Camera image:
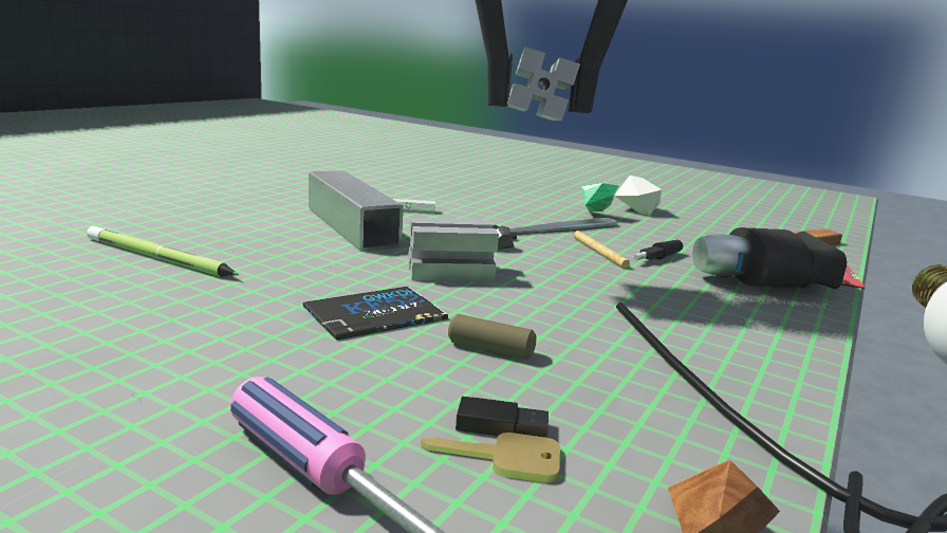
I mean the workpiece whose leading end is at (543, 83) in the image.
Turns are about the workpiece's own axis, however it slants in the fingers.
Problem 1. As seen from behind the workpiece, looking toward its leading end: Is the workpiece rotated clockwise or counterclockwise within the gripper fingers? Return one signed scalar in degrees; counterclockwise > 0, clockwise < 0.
+12.3
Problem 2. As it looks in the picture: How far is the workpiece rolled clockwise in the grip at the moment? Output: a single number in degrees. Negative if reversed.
+12.3
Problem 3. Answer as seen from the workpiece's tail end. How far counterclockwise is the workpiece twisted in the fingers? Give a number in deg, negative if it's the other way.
+12.3
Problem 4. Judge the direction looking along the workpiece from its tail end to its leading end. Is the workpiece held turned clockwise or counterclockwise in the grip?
Counterclockwise
